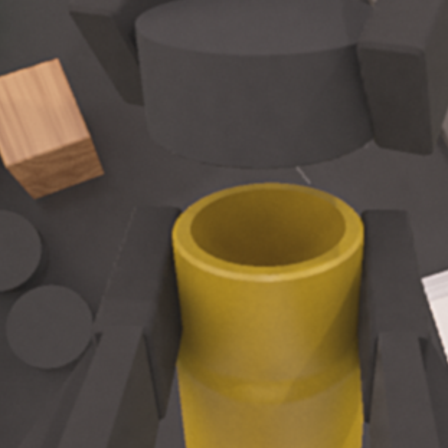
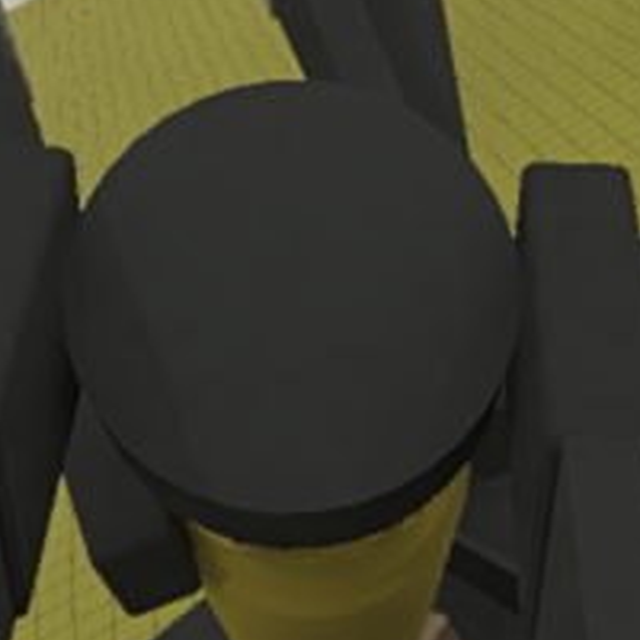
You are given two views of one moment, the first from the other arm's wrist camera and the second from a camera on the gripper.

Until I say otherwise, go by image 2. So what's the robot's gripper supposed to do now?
It's lined up and straight, so slide it straight on.
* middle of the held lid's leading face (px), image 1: (265,119)
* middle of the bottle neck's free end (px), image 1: (268,224)
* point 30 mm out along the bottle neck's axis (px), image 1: (262,9)
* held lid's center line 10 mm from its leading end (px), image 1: (263,43)
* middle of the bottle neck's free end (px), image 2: (304,401)
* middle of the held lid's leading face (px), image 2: (298,344)
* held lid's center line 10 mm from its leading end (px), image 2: (293,300)
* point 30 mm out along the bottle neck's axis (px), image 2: (290,279)
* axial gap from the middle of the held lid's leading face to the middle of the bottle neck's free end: 16 mm
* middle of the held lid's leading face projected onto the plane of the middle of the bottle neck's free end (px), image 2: (304,401)
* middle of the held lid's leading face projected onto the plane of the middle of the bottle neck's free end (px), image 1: (268,224)
